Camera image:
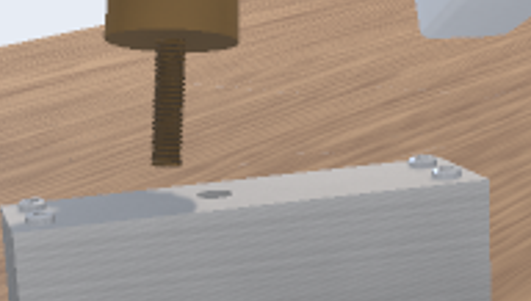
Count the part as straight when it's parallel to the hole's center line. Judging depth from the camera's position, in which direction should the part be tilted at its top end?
Toward the camera's position

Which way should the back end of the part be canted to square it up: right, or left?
It should be canted left.

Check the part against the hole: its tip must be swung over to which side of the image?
Right

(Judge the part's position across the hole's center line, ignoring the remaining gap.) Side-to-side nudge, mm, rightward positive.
8.5 mm

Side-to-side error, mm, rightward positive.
-8.5 mm

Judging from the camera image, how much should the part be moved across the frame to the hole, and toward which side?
8.5 mm toward the right
